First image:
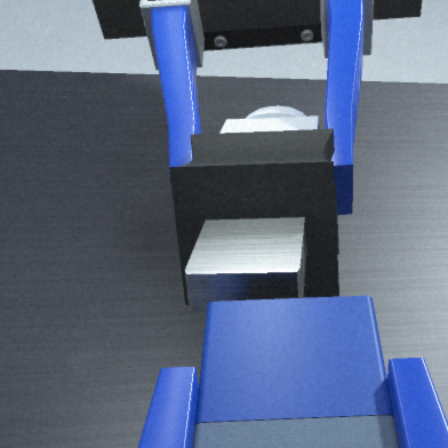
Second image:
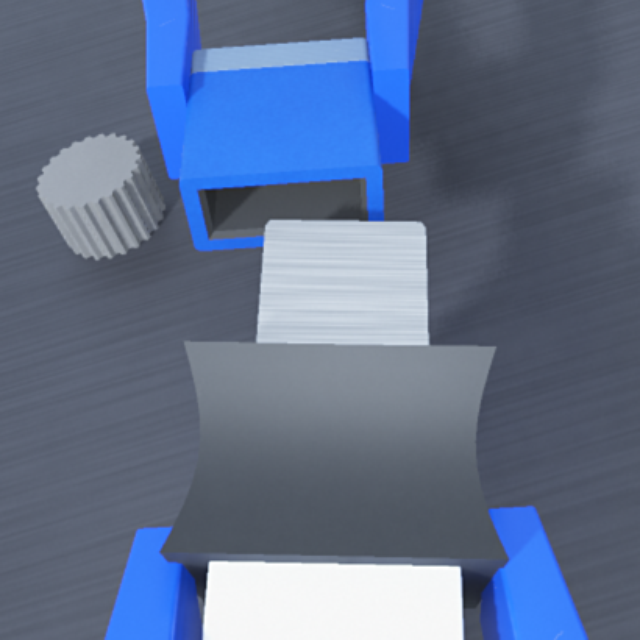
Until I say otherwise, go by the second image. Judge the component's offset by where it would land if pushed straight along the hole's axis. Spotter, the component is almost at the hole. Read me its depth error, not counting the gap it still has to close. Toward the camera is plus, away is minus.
+3.1 mm

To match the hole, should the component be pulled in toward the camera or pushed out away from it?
Pushed out

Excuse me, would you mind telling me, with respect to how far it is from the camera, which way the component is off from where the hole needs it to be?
Too near the camera

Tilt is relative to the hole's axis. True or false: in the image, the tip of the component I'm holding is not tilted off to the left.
True

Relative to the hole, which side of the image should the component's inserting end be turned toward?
Left

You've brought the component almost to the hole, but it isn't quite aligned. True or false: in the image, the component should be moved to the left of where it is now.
True

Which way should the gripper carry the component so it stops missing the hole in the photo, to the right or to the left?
It should carry it to the left.

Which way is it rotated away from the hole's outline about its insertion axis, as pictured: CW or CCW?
CW

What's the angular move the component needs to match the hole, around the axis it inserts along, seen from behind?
2.1 degrees counterclockwise

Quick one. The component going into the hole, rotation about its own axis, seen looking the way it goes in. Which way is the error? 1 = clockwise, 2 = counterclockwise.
1

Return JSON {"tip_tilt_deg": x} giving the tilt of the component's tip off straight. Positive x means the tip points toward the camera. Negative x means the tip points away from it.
{"tip_tilt_deg": 13.0}

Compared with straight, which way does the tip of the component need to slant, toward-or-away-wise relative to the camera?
Away from the camera

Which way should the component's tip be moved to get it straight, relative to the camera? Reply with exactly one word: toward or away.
away
